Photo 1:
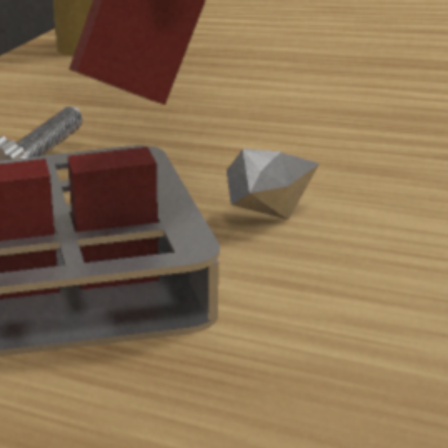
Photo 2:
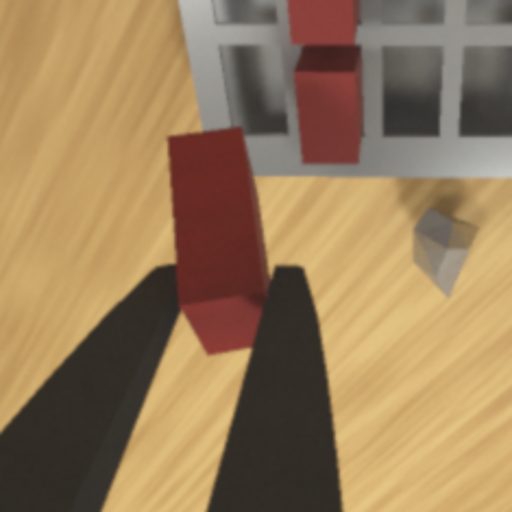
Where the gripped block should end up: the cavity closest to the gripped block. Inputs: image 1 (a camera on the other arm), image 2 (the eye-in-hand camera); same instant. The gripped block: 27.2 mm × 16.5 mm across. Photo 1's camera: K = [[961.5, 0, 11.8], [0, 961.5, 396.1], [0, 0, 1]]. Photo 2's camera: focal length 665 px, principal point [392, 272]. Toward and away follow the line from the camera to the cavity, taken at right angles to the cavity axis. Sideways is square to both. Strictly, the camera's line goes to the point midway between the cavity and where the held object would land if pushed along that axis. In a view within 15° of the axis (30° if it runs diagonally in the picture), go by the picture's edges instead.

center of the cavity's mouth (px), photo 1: [125, 246]
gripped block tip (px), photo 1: [116, 87]
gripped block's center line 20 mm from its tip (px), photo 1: [141, 17]
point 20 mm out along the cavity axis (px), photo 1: [122, 186]
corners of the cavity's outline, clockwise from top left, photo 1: [76, 239], [164, 229], [175, 252], [83, 263]
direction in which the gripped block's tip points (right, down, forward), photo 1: [-0.33, 0.89, 0.30]
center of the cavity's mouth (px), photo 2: [255, 92]
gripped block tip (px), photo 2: [216, 167]
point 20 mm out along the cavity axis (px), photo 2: [242, 119]
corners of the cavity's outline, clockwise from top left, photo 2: [218, 44], [280, 45], [289, 136], [232, 136]
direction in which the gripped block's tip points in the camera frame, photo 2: [-0.21, -0.87, 0.45]
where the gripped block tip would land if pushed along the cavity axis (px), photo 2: [253, 89]
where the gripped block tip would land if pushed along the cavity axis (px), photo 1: [122, 246]

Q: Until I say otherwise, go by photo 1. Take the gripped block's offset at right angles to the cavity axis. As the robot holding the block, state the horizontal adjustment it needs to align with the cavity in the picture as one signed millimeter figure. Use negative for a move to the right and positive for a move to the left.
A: -0.9 mm

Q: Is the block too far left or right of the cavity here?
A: left

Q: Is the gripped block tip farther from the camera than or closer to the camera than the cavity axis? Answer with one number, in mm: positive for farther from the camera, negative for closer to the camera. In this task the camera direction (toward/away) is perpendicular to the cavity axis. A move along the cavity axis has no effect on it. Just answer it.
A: -0.5

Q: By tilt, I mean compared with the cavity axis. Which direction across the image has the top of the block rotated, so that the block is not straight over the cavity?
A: Right

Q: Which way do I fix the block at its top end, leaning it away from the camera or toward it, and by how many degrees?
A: Toward the camera, 18°

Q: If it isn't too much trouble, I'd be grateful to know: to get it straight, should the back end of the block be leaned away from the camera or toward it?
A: Toward

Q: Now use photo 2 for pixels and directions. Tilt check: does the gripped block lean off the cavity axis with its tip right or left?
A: left

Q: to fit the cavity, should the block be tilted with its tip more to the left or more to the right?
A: right
